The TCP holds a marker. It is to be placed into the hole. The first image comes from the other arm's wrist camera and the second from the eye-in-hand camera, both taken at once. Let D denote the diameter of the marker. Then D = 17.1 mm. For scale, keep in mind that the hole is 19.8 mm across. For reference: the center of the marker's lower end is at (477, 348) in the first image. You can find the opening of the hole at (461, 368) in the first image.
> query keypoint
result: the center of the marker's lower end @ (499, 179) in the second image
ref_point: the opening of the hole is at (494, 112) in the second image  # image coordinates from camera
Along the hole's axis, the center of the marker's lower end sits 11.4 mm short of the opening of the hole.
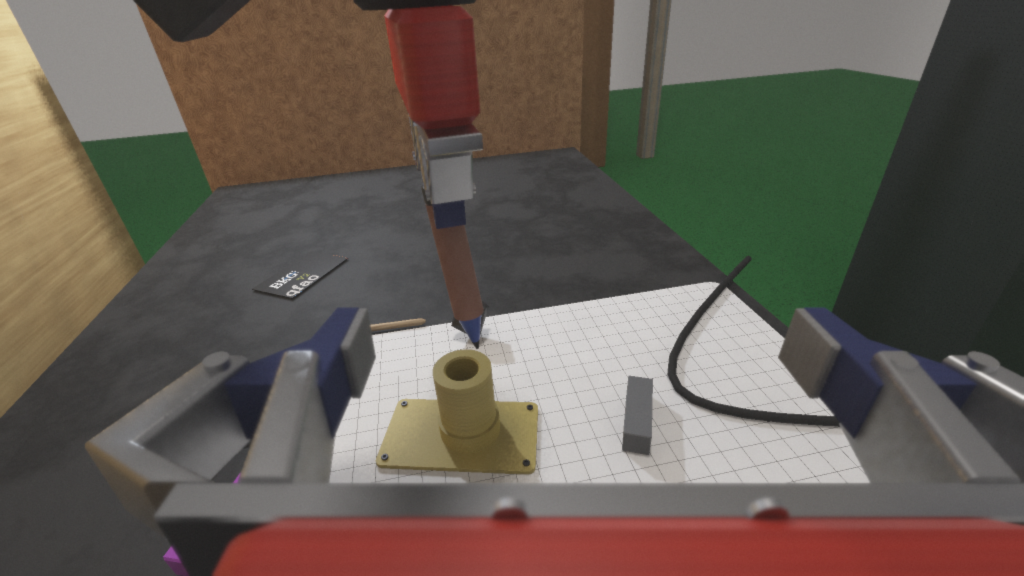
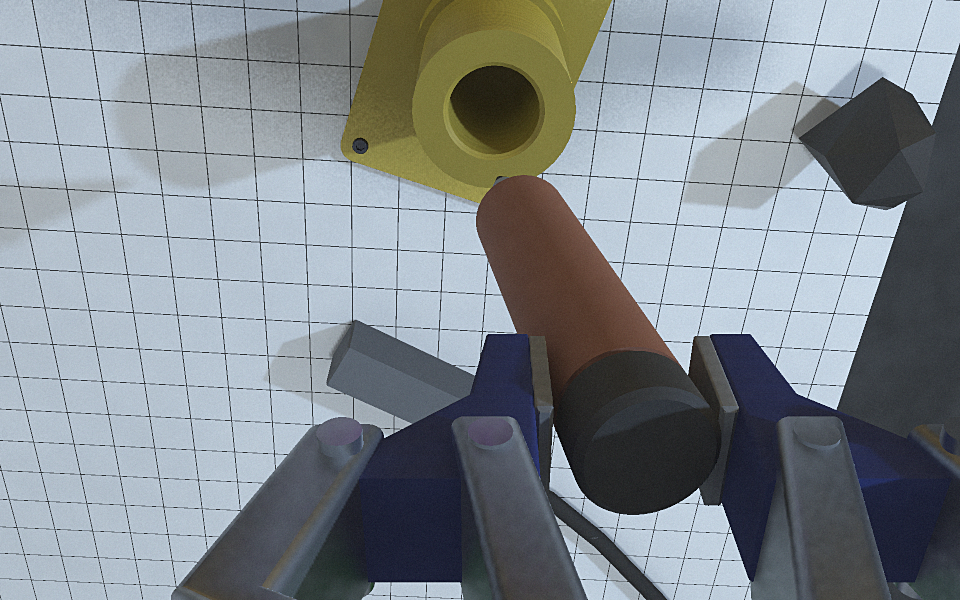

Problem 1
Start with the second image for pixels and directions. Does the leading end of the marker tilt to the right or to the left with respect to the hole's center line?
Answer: left

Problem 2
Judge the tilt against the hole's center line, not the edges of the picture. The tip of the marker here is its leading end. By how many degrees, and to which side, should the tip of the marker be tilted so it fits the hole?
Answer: 9° to the right

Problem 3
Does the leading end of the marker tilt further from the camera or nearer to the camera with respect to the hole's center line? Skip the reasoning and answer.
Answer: further

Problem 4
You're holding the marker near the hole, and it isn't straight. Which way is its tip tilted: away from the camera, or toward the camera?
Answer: away

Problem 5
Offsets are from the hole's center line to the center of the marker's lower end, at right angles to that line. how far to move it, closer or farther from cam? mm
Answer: closer, 11 mm
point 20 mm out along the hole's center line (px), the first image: (458, 341)
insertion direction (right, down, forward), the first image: [0.05, 0.84, 0.53]
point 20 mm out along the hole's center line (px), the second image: (495, 146)
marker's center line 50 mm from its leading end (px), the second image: (551, 275)
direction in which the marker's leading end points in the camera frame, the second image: [-0.14, -0.42, 0.89]
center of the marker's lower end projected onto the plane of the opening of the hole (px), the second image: (498, 159)
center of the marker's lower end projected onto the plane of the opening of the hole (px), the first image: (479, 363)

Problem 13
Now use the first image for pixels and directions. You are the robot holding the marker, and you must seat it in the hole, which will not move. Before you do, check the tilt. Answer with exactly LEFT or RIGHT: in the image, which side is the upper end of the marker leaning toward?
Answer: LEFT

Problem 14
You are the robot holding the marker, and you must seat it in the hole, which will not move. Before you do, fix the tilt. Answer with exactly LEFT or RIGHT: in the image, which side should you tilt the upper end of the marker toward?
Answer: RIGHT
